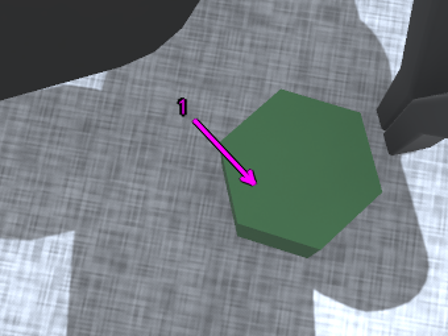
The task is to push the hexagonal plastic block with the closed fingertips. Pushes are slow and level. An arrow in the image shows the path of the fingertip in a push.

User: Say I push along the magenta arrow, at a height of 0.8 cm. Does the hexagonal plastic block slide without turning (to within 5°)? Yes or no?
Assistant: No
